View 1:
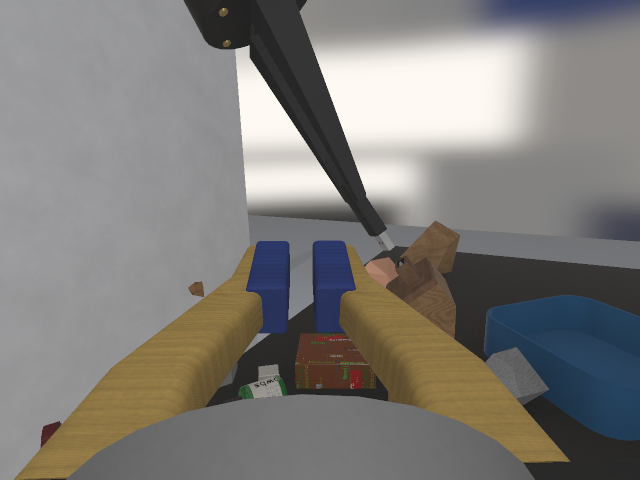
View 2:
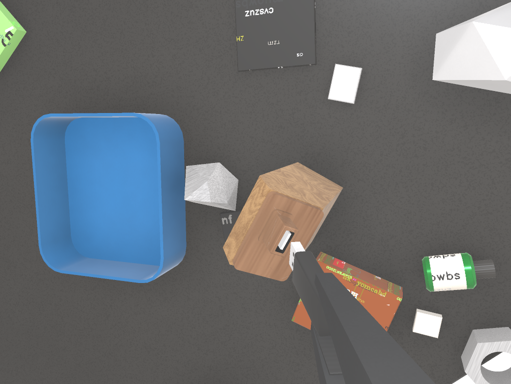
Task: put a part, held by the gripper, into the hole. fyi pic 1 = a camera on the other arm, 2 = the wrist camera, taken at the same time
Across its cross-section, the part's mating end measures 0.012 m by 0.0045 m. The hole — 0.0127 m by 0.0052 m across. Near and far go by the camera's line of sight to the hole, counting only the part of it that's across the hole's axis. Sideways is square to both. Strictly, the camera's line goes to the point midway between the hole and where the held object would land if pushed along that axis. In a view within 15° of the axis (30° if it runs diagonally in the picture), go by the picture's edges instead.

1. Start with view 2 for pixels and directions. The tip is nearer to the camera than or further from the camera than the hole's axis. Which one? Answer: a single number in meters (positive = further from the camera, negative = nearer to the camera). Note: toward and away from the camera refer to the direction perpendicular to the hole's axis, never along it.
-0.001
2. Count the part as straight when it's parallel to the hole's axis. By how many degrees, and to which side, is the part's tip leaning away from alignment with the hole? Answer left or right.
3 degrees, right
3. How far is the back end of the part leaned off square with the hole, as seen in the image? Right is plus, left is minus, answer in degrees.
-3°
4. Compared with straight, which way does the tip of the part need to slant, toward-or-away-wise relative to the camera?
Toward the camera
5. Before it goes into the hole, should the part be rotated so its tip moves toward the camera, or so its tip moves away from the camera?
It should be rotated so its tip moves toward the camera.
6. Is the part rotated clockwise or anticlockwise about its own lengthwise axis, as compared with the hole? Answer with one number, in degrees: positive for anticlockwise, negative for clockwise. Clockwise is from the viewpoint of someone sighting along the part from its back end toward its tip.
24
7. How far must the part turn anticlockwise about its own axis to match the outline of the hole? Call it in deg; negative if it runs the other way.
-24
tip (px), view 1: (388, 248)
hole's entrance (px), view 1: (400, 262)
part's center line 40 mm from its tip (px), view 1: (353, 195)
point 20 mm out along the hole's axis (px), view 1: (380, 238)
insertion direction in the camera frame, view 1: [0.64, 0.77, 0.07]
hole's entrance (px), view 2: (284, 242)
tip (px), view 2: (294, 252)
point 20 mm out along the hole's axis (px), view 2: (299, 264)
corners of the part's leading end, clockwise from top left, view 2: (290, 241), (299, 241), (297, 263), (288, 263)
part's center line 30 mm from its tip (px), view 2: (314, 290)
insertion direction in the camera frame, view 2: [-0.28, -0.43, 0.86]
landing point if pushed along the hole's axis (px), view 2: (285, 239)
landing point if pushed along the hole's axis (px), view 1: (400, 263)
